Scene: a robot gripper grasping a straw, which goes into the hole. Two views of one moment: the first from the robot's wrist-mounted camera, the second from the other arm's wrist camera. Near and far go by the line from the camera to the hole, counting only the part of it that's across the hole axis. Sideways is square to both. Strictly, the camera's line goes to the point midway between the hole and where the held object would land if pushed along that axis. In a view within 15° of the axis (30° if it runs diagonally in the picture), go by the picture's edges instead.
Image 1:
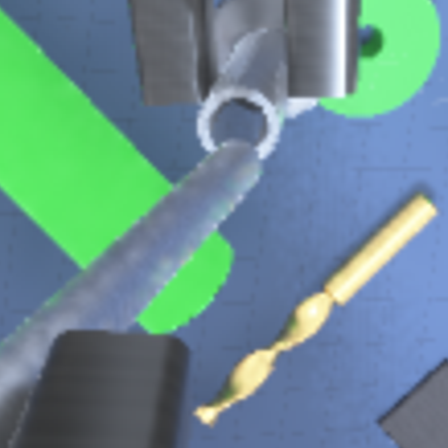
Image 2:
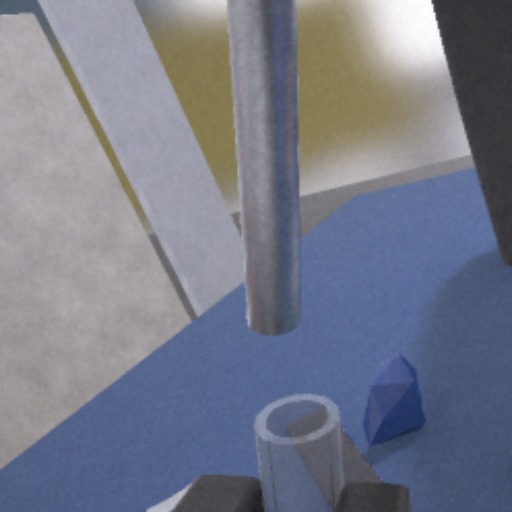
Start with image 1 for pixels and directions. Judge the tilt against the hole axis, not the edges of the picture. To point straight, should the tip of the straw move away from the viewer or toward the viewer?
toward
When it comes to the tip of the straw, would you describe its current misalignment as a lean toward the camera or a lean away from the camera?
Away
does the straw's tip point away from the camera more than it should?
yes
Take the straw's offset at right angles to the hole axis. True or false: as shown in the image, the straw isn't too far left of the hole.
True
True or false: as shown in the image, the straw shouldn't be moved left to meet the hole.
False
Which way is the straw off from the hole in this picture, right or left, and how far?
Right, 1.7 mm
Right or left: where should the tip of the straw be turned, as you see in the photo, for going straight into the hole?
left
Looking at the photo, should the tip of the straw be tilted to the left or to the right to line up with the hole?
To the left.
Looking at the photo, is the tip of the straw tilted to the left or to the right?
To the right.
